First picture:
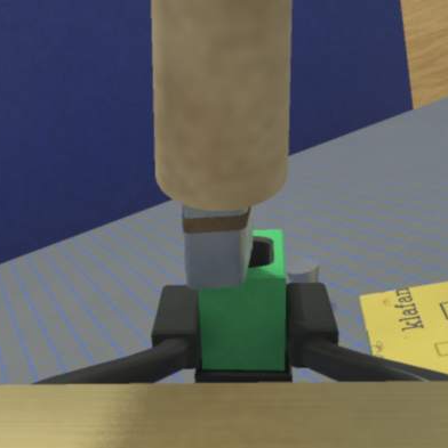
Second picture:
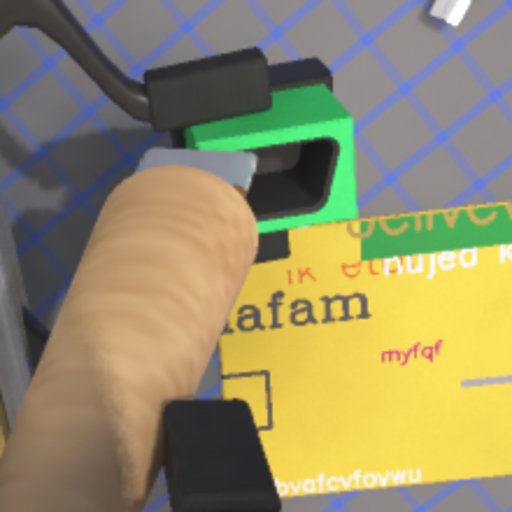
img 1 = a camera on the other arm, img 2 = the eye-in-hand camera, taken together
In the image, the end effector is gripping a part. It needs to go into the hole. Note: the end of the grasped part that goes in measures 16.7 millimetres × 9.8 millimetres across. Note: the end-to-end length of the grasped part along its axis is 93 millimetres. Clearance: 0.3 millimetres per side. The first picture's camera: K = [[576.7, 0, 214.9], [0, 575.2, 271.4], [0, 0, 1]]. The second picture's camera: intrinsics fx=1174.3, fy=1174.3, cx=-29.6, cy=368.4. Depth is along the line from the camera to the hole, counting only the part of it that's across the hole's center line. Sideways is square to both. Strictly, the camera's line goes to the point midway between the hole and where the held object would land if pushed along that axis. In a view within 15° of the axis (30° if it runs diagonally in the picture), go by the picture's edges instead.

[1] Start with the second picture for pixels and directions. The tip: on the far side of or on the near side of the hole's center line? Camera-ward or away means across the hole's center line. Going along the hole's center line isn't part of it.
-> Near side
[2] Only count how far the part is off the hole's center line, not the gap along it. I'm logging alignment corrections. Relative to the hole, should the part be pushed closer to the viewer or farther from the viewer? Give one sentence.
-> It should be pushed farther from the viewer.
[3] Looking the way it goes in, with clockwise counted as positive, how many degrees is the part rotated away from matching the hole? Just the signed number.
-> +6.6
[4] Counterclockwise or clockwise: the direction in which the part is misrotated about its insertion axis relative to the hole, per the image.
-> clockwise
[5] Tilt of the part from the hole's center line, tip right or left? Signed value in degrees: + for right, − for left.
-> 16.9
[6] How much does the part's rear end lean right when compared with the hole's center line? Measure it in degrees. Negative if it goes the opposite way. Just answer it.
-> -16.9
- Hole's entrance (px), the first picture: x=243, y=250
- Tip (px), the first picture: x=221, y=262
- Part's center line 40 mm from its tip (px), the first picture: x=221, y=37
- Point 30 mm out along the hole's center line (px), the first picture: x=241, y=95
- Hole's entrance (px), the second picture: x=278, y=181
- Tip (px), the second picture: x=201, y=179
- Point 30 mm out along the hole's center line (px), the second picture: x=320, y=255
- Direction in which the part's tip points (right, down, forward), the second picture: [0.32, -0.53, 0.79]
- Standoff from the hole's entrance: 2.9 mm
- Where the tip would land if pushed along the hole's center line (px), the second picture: x=198, y=172
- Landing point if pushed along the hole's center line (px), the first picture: x=222, y=276
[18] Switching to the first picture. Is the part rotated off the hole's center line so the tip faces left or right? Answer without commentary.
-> Left
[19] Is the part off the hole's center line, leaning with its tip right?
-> No
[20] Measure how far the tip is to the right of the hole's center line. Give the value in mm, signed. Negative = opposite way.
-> -4.2
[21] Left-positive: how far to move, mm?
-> -4.2 mm
